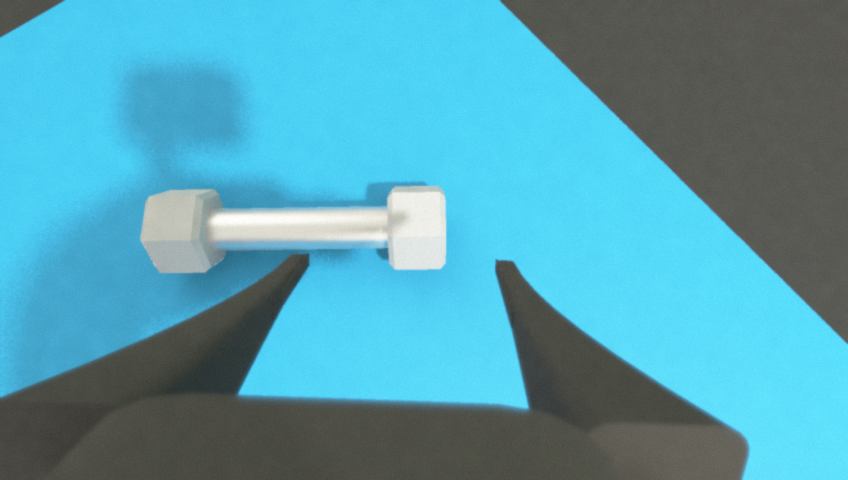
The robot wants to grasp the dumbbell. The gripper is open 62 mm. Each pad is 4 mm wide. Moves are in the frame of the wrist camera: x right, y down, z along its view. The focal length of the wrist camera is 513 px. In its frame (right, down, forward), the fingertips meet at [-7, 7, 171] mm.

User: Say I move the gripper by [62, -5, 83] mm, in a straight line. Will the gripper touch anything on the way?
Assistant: No.

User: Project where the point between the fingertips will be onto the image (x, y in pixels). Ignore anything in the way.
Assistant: [535, 245]

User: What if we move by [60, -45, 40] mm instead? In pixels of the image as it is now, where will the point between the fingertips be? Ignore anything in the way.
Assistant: [551, 147]

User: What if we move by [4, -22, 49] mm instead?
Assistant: [416, 205]

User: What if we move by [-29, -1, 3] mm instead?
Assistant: [316, 260]

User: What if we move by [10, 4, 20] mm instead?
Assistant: [430, 271]
